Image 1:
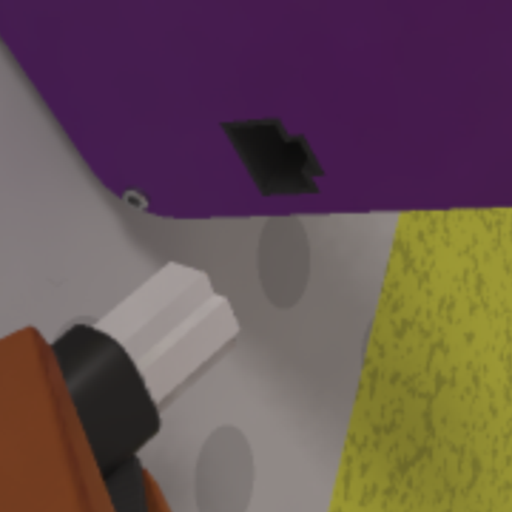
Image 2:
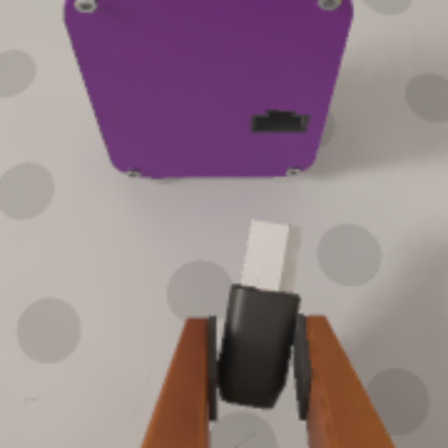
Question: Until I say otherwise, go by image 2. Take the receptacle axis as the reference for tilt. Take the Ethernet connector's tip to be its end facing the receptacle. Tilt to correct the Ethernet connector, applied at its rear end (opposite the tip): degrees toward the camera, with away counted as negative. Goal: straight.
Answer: 18°
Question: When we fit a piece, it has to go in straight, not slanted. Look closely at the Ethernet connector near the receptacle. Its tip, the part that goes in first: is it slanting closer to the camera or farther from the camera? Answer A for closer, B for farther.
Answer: A
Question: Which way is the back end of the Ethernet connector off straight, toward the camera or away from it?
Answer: Away from the camera, by 18°.
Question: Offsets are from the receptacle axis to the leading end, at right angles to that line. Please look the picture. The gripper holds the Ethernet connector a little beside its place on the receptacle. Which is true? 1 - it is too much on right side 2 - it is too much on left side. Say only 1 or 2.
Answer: 2
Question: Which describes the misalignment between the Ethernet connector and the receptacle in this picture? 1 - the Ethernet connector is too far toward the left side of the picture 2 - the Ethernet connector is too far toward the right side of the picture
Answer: 1
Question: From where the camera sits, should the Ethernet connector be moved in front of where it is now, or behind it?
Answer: behind
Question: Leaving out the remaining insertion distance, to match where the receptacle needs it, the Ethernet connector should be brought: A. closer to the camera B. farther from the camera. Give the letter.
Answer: B
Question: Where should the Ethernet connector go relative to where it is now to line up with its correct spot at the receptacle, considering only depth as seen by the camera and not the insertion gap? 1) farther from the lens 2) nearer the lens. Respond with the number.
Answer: 1
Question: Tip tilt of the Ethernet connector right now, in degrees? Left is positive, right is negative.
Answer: -12°
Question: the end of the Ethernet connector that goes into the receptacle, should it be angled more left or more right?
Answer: left
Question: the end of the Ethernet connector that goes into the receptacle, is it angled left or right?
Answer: right
